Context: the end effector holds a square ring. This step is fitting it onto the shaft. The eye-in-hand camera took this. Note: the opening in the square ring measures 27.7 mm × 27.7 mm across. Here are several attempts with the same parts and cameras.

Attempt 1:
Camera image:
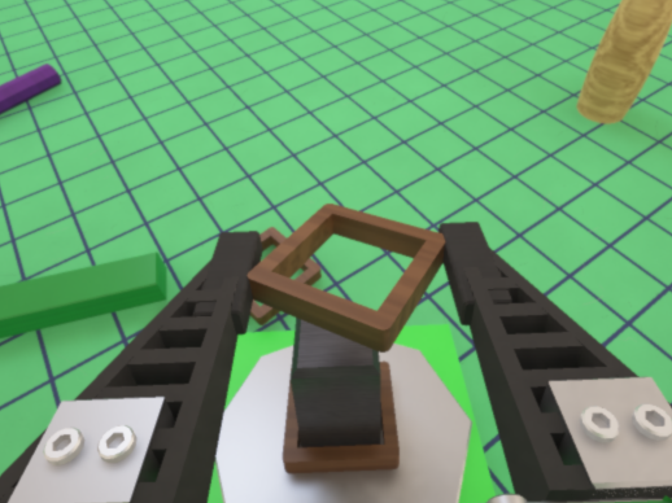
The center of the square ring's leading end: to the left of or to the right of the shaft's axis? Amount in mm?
5.6 mm right
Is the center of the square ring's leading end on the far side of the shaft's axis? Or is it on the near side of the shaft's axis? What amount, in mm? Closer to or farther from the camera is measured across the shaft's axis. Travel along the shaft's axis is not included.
6.5 mm to the near side
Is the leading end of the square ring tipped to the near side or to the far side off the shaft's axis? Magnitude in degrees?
0 degrees
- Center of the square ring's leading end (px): (352, 277)
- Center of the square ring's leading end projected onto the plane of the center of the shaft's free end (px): (355, 353)
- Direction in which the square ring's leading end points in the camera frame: [0.04, 0.83, 0.56]

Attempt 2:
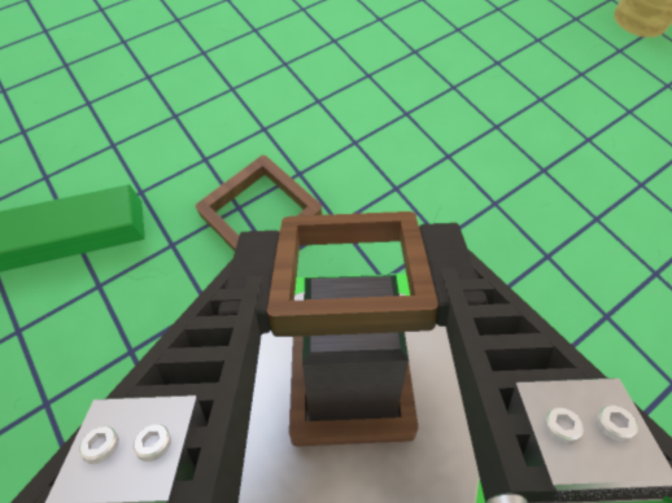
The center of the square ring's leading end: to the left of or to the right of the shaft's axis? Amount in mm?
0.7 mm left
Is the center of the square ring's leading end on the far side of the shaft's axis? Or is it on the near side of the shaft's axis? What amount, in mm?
6.2 mm to the far side
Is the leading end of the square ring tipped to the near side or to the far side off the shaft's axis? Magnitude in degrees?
10 degrees to the near side
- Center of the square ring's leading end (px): (351, 278)
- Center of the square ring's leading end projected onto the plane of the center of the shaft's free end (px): (351, 291)
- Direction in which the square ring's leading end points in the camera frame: [0.04, 0.81, 0.59]

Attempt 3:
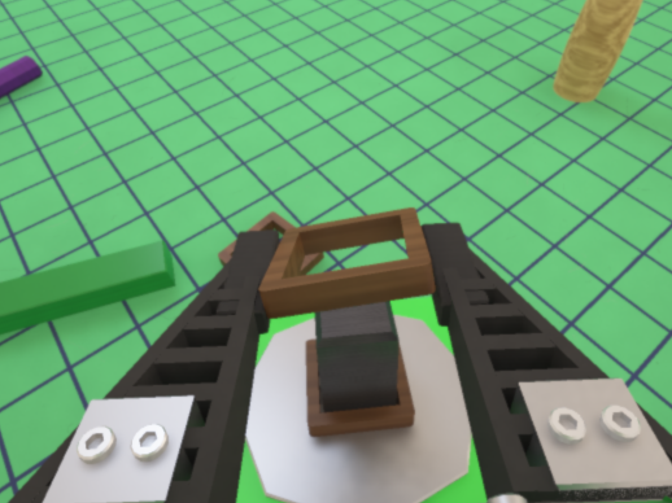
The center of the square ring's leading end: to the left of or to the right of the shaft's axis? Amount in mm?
0.2 mm right
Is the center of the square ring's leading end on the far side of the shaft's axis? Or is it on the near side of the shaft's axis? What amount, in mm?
18.4 mm to the near side
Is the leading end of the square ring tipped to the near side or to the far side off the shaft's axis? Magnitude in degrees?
16 degrees to the near side
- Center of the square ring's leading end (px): (352, 269)
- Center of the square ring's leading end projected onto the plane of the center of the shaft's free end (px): (355, 356)
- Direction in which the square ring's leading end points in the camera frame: [0.20, 0.92, 0.33]

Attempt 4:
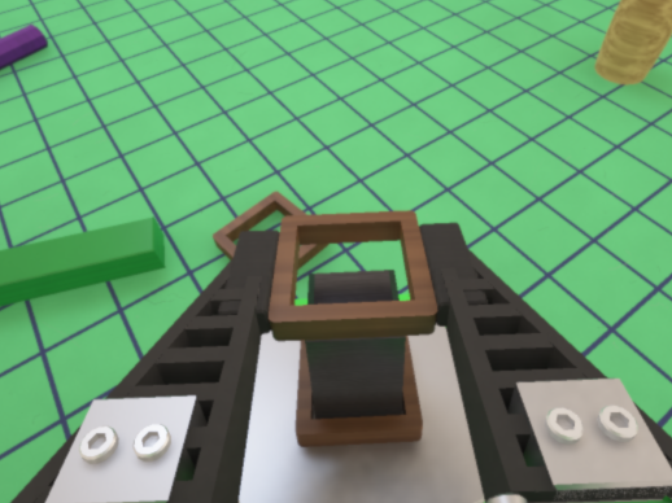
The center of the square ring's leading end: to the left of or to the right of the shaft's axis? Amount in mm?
0.2 mm left
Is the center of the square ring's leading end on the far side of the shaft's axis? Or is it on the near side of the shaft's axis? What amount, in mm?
2.6 mm to the near side
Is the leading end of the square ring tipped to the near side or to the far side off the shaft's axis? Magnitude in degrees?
3 degrees to the far side
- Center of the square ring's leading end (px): (351, 279)
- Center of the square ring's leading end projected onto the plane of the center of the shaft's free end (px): (352, 305)
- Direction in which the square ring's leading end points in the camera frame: [0.04, 0.78, 0.63]

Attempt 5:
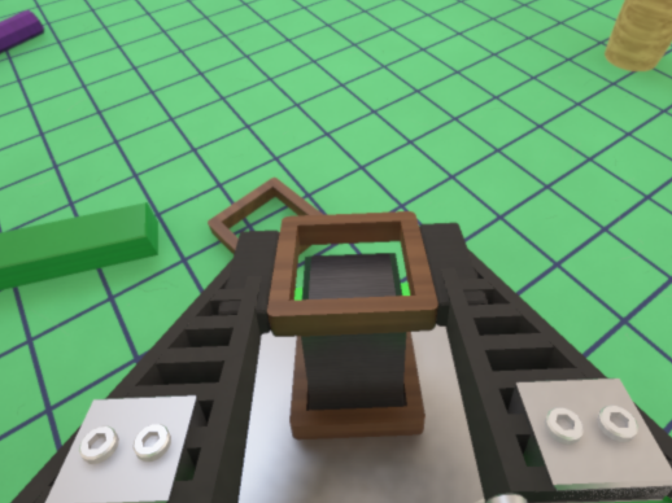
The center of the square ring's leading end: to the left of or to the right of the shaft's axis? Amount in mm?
0.0 mm
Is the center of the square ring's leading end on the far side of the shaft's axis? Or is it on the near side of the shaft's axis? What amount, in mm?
0.0 mm
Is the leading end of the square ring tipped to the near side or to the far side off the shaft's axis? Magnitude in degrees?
0 degrees
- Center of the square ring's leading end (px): (351, 278)
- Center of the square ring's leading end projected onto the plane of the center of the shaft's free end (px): (351, 281)
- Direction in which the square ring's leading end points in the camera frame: [0.04, 0.81, 0.59]

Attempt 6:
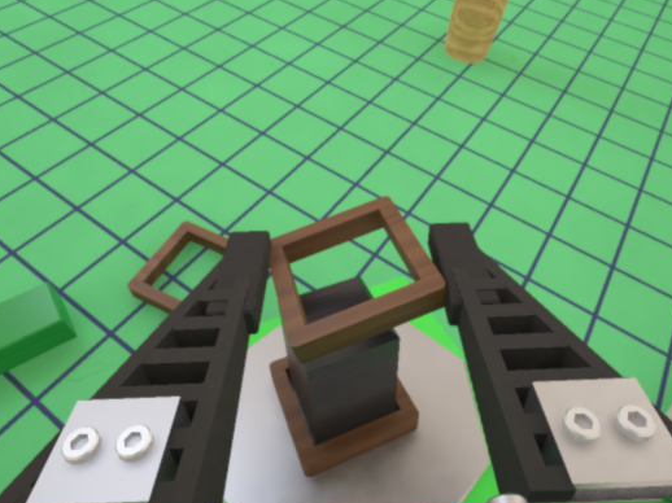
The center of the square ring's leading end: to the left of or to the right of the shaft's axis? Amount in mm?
4.6 mm right
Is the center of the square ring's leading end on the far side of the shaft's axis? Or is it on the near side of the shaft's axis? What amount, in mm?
1.4 mm to the far side
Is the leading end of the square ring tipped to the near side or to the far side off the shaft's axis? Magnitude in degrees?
4 degrees to the far side
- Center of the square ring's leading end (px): (351, 280)
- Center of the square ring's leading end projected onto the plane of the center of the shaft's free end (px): (352, 309)
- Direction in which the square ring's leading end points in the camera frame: [0.22, 0.72, 0.65]

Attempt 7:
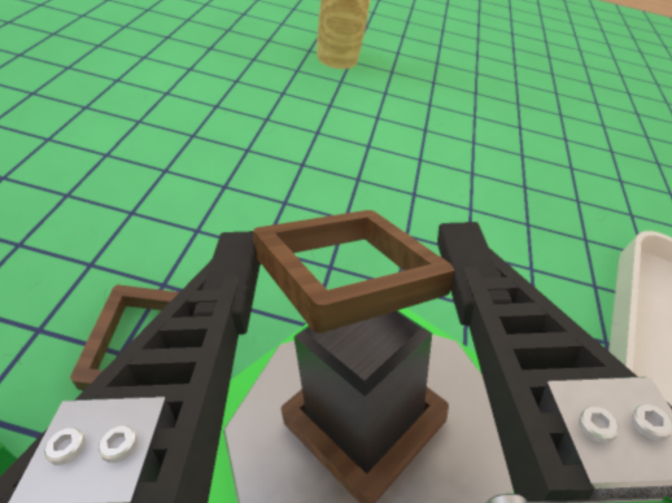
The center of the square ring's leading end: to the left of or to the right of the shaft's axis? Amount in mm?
3.2 mm left
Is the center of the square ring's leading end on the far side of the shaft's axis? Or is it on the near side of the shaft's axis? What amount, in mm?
6.4 mm to the far side
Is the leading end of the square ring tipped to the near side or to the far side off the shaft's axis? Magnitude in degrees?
11 degrees to the near side
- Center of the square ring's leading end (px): (347, 272)
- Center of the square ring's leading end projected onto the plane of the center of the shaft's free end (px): (349, 311)
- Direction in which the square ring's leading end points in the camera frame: [-0.09, 0.90, 0.42]

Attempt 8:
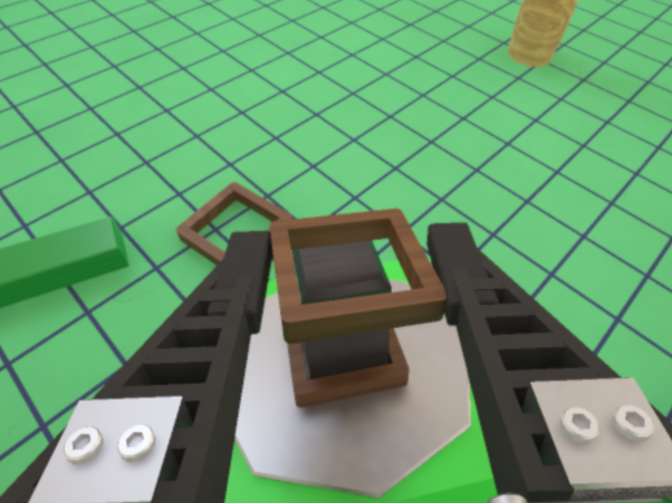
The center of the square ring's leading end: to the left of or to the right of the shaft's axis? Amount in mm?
3.0 mm right
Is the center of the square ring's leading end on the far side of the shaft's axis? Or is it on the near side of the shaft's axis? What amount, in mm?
17.1 mm to the near side
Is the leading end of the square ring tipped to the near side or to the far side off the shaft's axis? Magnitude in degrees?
0 degrees
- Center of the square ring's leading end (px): (350, 278)
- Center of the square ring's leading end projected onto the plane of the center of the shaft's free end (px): (350, 301)
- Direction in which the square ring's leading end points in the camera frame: [-0.02, 0.81, 0.58]
